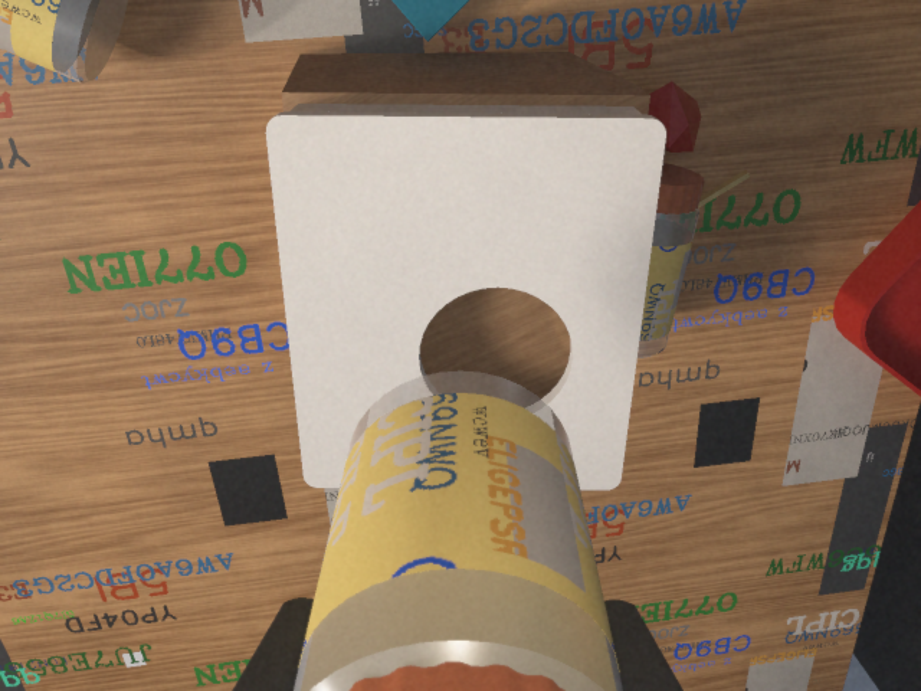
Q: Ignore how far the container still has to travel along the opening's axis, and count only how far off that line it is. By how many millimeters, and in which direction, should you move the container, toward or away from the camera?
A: 19.1 mm away from the camera

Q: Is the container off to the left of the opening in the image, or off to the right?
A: It's off to the left.

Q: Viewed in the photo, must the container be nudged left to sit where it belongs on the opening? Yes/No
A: No

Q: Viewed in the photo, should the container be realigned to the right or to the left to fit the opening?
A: Right
